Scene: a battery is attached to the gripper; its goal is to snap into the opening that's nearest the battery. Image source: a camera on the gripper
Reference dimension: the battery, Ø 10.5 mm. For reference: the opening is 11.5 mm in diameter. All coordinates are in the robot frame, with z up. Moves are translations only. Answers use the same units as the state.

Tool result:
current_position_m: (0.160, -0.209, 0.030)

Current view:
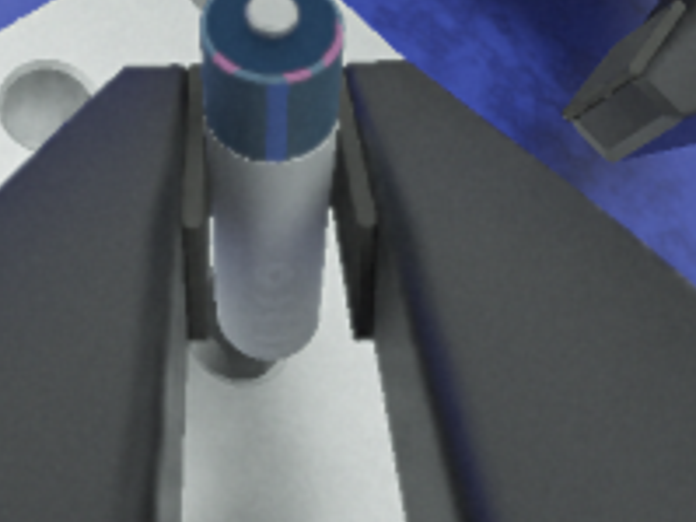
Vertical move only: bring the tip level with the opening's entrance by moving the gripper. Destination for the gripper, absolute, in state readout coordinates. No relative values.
(0.160, -0.209, 0.020)

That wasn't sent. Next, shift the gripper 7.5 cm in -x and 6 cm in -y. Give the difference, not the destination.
(-0.075, -0.060, 0.000)
